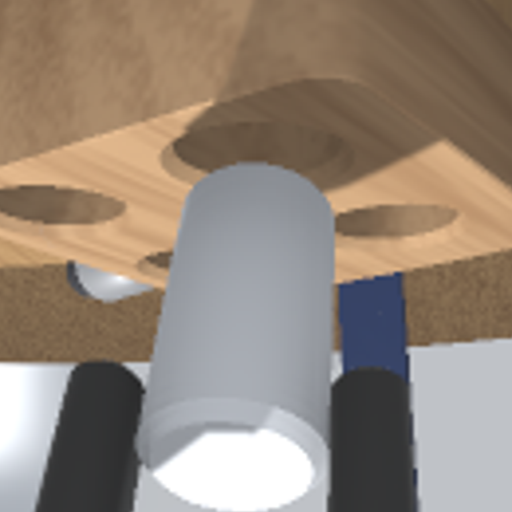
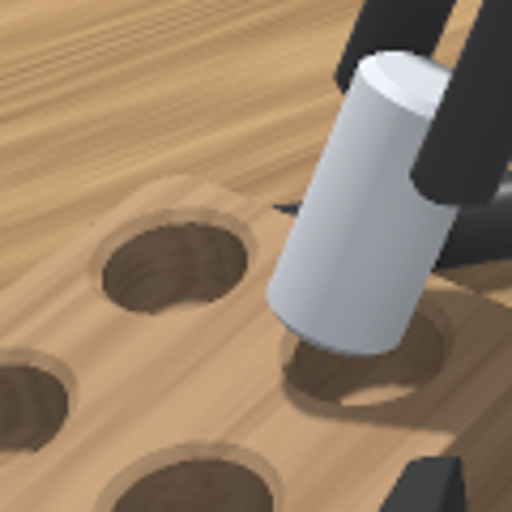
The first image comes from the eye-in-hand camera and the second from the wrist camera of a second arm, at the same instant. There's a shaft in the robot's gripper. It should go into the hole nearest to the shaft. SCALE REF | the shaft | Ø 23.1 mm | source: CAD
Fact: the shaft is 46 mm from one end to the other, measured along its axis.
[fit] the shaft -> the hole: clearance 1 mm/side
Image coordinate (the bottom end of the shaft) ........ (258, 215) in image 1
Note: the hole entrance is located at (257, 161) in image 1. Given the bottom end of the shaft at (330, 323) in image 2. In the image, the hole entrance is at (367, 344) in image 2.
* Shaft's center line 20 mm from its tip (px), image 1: (247, 311)
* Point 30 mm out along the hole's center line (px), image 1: (261, 362)
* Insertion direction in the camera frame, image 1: [-0.05, -0.90, 0.44]
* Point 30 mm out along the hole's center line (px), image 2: (343, 204)
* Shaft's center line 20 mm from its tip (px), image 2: (374, 220)
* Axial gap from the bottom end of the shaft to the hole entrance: 6.7 mm
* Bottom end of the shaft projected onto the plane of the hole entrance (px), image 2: (336, 353)
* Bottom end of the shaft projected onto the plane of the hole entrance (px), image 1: (258, 174)

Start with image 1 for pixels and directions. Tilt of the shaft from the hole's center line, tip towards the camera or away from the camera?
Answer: Away

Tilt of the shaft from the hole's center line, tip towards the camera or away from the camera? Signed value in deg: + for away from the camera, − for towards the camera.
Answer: 31

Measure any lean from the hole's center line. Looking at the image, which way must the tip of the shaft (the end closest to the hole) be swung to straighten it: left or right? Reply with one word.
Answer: left

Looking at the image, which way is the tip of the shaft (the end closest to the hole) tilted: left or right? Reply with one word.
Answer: right

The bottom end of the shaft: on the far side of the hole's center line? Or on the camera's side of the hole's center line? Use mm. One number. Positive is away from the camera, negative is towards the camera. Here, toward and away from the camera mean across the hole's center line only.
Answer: 5.3

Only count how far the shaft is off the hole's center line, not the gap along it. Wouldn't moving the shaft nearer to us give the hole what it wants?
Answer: Yes
